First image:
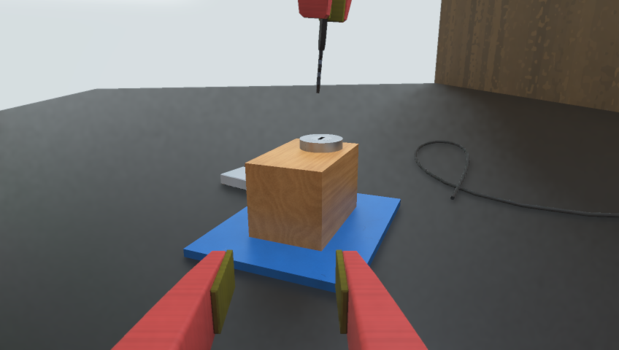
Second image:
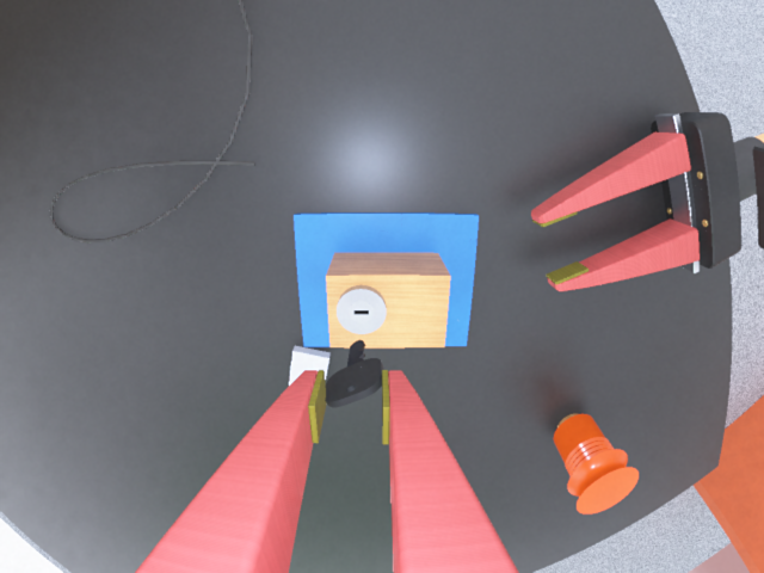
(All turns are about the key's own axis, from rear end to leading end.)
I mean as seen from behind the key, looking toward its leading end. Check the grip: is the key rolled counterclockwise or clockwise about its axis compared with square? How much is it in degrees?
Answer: counterclockwise, 24°

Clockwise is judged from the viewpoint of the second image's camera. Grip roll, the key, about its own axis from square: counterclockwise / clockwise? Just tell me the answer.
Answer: counterclockwise

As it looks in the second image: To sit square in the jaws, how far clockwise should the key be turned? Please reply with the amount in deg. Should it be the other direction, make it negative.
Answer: 24
